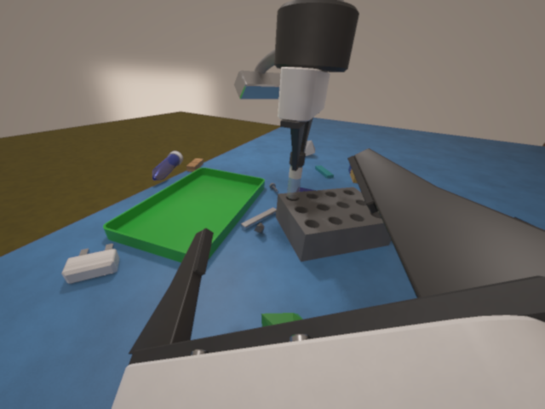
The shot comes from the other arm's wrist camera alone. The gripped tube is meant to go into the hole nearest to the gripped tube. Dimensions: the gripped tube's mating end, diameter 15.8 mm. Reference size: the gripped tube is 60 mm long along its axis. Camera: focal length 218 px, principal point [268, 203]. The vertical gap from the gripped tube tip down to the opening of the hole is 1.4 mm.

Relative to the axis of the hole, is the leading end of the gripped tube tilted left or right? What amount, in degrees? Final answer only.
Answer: 0.0 degrees

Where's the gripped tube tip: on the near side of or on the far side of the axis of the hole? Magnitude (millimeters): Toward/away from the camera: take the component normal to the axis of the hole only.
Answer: Hard to tell from this view: probably between 9.0 mm to the near side and 3.0 mm to the far side. A closer look or another angle would help.
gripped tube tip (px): [292, 196]
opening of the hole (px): [292, 197]
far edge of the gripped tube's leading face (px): [292, 194]
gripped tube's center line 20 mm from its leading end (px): [294, 183]
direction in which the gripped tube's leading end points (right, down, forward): [-0.06, 0.86, 0.51]
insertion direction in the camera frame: [-0.06, 0.86, 0.51]
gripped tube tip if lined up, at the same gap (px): [292, 196]
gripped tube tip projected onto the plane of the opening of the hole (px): [292, 197]
